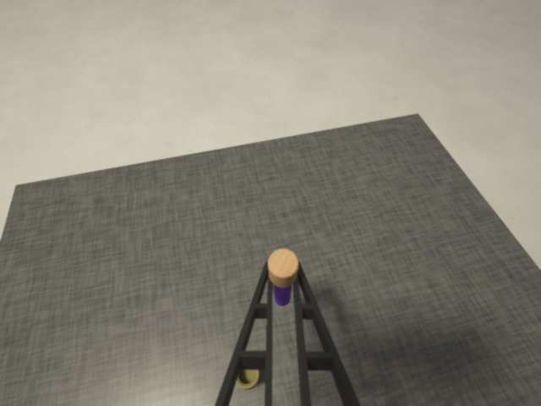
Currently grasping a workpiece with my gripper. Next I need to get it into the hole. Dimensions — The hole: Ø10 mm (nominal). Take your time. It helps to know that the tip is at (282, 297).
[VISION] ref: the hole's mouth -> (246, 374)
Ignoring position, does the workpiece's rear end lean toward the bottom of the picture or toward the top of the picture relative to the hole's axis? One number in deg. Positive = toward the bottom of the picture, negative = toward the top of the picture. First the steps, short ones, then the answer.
Tip at (282, 297)
50 mm back along its center line: (283, 270)
If it were straight, that would be at (286, 266)
The difference has a component of 4.2 px toward the bottom of the picture
At about 2.08 px/mm, that's 4.2 / 2.08 = 2.0 mm
Its rear end leans asin(2.0 / 50) = 2° that way, so its tip points toward the top of the picture
Answer: +2
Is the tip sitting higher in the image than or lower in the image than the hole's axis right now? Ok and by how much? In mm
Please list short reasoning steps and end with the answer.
Tip at (282, 297), hole at (246, 374)
Gap along the axis ≈ 23.2 mm
Pushed straight in, it lands at (281, 308)
Its miss has a component of 65.9 px toward the top of the picture
Scale that way ≈ 1.73 px/mm
Offset = 65.9 / 1.73 = 38.1 mm
Answer: higher, 38.1 mm
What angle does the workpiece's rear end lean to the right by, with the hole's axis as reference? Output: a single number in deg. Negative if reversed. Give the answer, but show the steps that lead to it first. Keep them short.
Tip at (282, 297)
50 mm back along its center line: (283, 270)
If it were straight, that would be at (286, 266)
The difference has a component of 3.2 px to the left
At about 2.18 px/mm, that's 3.2 / 2.18 = 1.5 mm
Its rear end leans asin(1.5 / 50) = 2° that way, so its tip points to the right
Answer: -2
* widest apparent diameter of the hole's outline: 19 px
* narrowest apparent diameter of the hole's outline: 17 px
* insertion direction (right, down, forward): [0.00, 0.55, 0.83]
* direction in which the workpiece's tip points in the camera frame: [0.03, 0.52, 0.85]
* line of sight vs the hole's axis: 6 degrees
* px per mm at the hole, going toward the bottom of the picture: 1.9
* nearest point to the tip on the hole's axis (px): (243, 370)
